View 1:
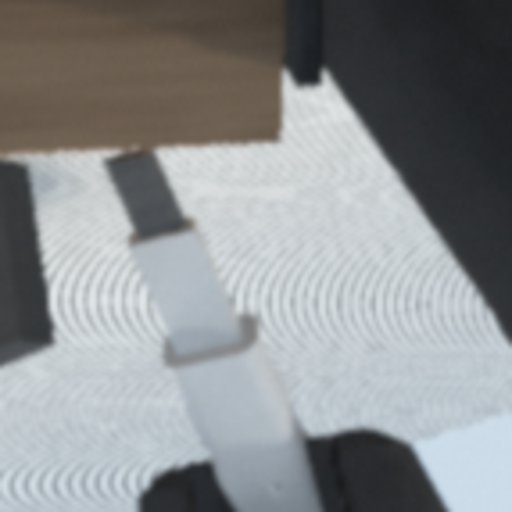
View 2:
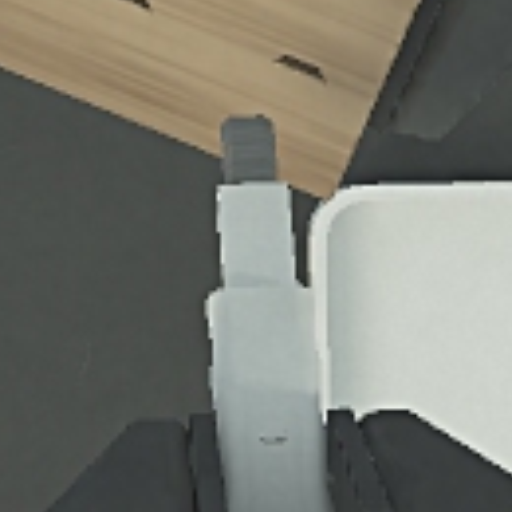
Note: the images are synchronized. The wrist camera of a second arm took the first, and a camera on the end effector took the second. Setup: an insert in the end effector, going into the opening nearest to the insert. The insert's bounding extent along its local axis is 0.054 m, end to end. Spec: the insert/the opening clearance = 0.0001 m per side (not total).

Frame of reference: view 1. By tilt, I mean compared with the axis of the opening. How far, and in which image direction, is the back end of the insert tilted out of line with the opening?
21.4° to the right

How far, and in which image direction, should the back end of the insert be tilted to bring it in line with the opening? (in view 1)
21.4° to the left

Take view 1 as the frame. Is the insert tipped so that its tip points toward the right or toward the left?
Its tip points toward the left.

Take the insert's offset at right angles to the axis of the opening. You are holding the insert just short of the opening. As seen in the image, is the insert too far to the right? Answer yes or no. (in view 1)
No

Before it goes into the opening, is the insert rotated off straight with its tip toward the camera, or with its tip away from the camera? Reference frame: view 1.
It's rotated with its tip toward the camera.

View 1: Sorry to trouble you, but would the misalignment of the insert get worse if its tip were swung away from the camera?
No

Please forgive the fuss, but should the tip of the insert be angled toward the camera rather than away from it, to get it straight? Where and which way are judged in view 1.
No
